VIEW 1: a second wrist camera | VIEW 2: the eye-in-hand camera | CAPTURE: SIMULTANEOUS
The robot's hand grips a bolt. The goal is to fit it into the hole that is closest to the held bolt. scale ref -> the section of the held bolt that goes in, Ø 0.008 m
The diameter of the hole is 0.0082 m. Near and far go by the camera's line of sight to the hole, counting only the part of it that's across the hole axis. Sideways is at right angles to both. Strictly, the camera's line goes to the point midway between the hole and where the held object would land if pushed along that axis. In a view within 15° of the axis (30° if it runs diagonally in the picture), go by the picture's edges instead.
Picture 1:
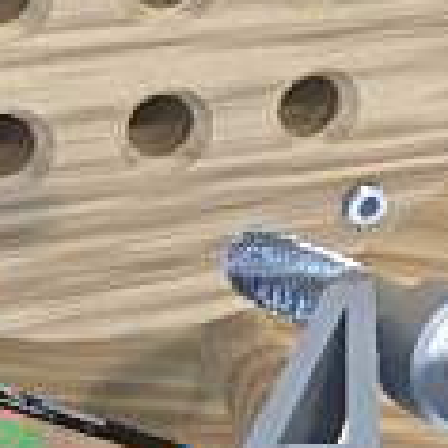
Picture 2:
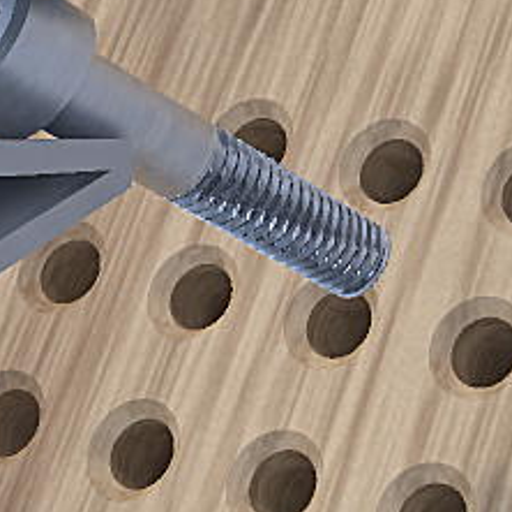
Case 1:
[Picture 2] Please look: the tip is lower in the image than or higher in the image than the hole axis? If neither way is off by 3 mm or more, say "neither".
neither
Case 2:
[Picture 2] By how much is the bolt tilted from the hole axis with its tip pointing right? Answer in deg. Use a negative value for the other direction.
+19
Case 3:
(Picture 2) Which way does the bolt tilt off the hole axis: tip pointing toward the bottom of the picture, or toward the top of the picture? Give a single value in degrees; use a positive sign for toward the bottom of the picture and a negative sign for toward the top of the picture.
+8
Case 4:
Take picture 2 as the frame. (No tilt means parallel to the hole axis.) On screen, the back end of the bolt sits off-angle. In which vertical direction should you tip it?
Down
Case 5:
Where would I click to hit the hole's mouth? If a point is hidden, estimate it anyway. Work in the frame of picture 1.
(165,133)
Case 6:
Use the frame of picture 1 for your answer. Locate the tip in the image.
(256,262)
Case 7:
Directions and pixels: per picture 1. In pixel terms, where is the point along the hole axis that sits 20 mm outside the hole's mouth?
(227,222)
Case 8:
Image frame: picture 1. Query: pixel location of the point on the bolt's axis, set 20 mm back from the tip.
(344,303)
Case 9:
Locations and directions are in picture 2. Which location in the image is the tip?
(362,262)
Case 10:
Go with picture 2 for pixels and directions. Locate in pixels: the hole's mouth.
(478,347)
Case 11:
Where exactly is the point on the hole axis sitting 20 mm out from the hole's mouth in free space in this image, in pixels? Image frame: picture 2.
(399,290)
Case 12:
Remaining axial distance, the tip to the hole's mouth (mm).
28.2 mm
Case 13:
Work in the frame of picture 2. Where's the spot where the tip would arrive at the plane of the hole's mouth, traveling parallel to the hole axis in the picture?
(478,346)
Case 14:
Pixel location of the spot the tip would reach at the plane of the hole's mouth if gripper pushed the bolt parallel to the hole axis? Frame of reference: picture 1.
(166,132)
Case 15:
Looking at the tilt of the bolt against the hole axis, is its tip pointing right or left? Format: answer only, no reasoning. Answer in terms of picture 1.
Left
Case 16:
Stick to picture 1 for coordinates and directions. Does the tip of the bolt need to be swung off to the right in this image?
Yes.
